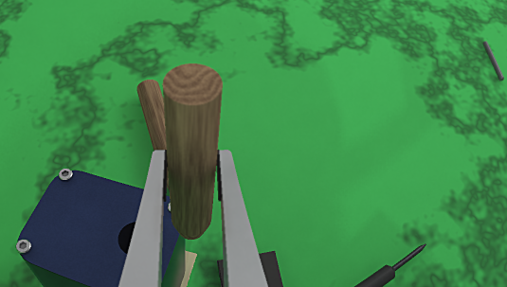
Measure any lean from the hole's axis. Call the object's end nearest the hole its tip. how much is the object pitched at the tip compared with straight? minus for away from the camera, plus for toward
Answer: -2°
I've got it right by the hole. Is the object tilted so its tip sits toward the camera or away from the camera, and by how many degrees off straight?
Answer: Tip away from the camera, 2°
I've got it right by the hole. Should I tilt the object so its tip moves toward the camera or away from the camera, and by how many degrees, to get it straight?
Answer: Tip toward the camera, 2°
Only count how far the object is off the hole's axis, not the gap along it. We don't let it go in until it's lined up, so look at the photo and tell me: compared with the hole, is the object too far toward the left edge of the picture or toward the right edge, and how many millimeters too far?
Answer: Toward the right edge, 21.9 mm
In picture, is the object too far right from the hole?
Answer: Yes
